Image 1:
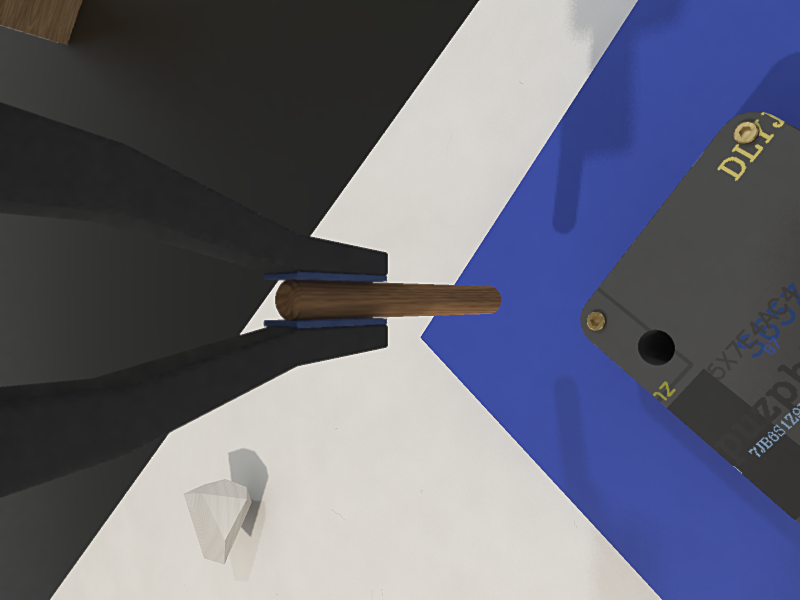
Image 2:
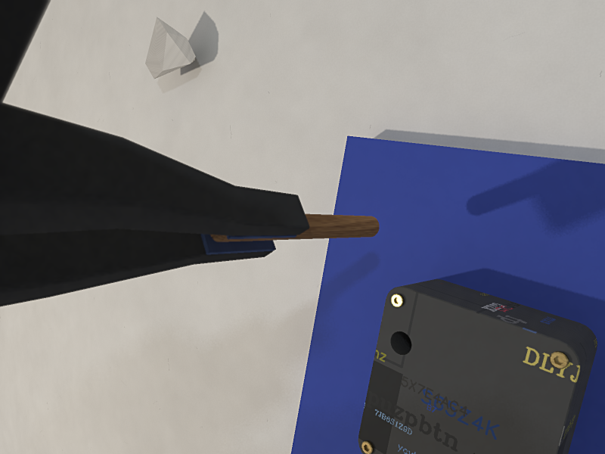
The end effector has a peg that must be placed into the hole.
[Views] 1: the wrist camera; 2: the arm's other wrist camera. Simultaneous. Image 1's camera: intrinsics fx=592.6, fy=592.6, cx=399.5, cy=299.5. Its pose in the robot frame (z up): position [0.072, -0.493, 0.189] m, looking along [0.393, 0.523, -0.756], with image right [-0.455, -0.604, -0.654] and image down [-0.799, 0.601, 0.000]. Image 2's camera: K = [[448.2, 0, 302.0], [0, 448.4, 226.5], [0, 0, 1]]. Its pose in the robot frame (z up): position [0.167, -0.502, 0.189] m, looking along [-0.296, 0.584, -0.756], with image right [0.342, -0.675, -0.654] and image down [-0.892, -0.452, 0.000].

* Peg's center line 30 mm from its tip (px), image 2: (321, 226)
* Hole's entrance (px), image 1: (656, 347)
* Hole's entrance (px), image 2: (400, 343)
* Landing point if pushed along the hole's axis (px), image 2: (381, 226)

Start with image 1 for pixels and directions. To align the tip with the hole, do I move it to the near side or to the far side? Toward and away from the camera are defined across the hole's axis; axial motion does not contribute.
Near side

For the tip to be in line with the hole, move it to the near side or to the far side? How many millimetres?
Near side, 41.8 mm
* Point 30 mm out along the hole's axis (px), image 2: (355, 361)
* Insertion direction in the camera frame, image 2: [0.65, 0.00, 0.76]
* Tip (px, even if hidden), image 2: (371, 226)
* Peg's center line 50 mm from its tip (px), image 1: (369, 299)
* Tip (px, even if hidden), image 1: (491, 299)
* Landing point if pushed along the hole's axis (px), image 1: (503, 299)
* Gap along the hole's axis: 7.0 mm
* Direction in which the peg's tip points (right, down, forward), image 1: [0.65, 0.00, 0.76]
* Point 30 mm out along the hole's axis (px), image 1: (608, 356)
